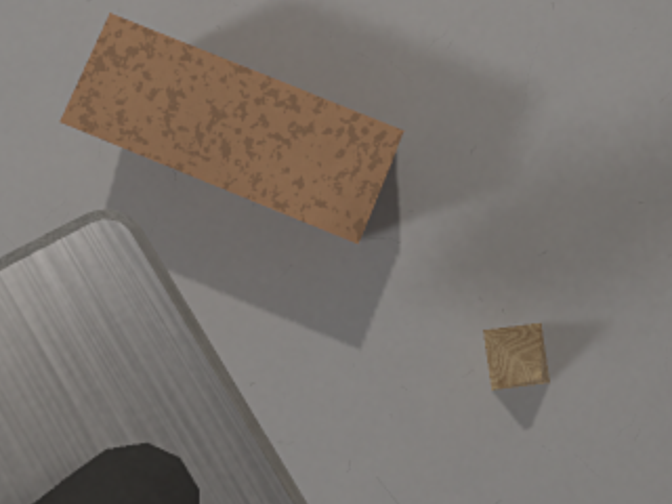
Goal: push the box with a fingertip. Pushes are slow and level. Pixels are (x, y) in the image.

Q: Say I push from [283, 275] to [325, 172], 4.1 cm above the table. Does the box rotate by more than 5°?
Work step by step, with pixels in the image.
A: In the image, it goes mostly up.
The center of mass is at [247, 137].
The push's line passes right of the center of mass.
Pushing up, right of the center of mass, turns it counterclockwise.
Answer: Yes
